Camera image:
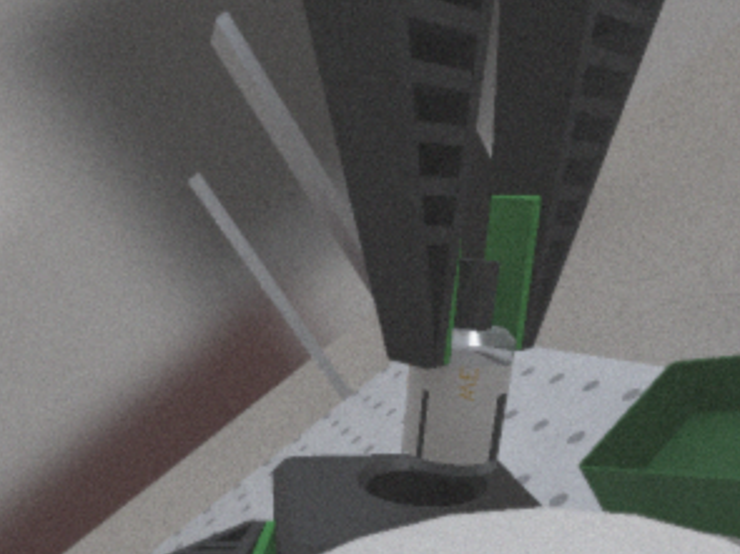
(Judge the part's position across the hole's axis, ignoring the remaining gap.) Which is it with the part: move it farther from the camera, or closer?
Move it closer to the camera, 6.1 mm.
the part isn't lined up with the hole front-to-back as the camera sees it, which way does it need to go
forward, toward the camera
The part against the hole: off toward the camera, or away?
away
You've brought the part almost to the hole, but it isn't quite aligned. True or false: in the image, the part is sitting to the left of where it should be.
False
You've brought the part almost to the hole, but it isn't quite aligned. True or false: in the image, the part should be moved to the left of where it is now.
True
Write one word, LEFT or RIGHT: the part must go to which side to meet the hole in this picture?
LEFT
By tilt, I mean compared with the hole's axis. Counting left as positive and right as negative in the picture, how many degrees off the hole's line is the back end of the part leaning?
-2°
